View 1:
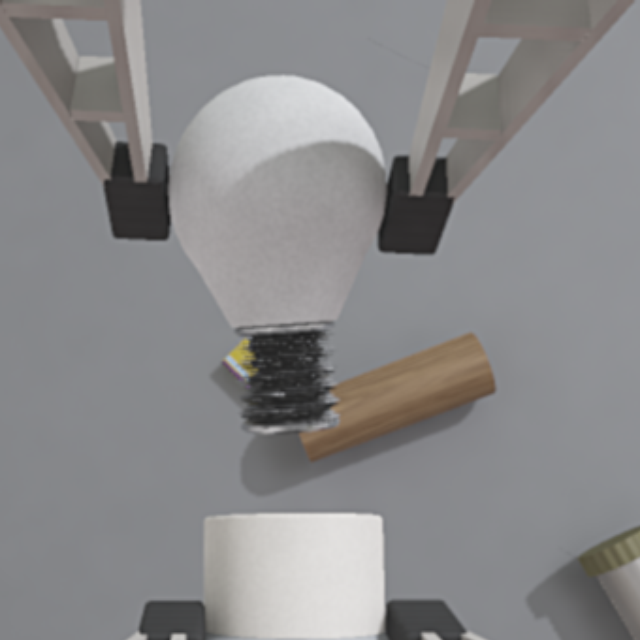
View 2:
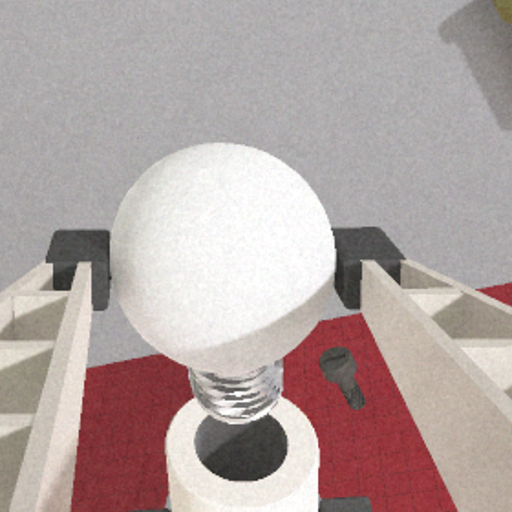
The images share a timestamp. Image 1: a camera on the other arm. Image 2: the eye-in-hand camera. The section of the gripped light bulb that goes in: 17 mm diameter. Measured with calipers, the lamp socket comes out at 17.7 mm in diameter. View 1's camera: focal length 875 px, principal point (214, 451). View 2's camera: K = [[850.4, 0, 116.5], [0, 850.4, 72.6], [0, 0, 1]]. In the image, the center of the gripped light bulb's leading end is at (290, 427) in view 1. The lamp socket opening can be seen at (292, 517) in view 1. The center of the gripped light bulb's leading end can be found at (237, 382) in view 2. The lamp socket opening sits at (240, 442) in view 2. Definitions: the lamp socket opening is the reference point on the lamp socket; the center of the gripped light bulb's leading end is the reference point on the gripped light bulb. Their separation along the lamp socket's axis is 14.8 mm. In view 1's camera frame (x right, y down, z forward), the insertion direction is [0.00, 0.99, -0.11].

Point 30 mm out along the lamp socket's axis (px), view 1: (289, 337)
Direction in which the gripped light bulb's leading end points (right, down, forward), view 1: [0.07, 0.99, 0.14]
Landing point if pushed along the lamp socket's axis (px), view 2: (239, 440)
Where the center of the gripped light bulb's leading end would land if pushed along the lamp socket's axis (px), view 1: (291, 517)
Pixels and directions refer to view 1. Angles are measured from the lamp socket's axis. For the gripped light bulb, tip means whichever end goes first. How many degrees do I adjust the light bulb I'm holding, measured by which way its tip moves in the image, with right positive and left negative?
-2°
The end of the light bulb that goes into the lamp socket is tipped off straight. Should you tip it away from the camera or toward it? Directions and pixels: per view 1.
toward
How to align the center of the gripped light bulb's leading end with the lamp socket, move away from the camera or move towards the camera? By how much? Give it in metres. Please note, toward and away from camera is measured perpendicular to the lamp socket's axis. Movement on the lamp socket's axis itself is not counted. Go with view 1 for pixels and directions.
0.000 m
